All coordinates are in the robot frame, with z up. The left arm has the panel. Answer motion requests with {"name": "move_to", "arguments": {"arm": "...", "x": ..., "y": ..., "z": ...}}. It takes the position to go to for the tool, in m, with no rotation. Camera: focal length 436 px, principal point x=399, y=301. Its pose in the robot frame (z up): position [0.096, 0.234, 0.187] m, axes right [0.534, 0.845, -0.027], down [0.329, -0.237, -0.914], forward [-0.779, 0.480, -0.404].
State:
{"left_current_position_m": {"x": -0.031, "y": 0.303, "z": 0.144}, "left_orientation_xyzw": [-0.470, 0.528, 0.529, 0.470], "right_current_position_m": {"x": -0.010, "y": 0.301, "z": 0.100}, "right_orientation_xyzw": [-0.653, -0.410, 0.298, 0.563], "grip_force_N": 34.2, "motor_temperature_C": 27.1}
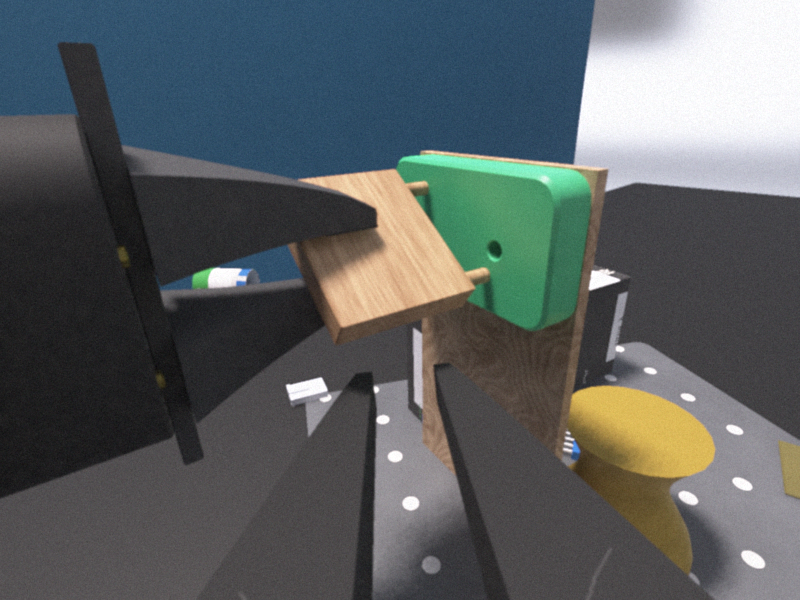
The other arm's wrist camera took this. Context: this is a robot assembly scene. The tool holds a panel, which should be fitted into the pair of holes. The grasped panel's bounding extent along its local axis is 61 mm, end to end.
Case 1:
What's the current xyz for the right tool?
{"x": -0.010, "y": 0.301, "z": 0.100}

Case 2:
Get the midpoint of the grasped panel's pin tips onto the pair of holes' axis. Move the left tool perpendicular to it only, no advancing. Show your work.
Now at {"x": -0.031, "y": 0.303, "z": 0.144}
Move by {"x": -0.001, "y": 0.000, "z": -0.003}
x: -0.031 - 0.001 = -0.032
y: 0.303 + 0.000 = 0.303
z: 0.144 - 0.003 = 0.141
Answer: {"name": "move_to", "arguments": {"arm": "left", "x": -0.032, "y": 0.303, "z": 0.141}}
